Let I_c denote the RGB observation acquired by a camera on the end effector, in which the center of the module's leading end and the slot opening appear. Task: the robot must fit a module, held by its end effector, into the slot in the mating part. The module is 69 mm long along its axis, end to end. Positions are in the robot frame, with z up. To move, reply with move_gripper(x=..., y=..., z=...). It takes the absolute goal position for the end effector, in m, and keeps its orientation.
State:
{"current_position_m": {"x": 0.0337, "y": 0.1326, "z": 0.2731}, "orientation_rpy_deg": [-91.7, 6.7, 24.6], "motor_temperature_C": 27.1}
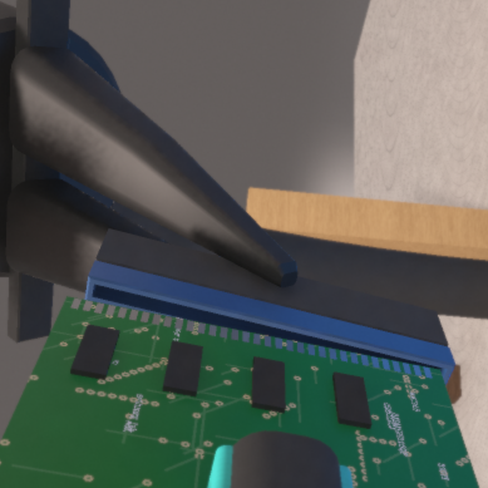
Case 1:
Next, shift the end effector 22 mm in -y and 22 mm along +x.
move_gripper(x=0.0557, y=0.1106, z=0.2731)
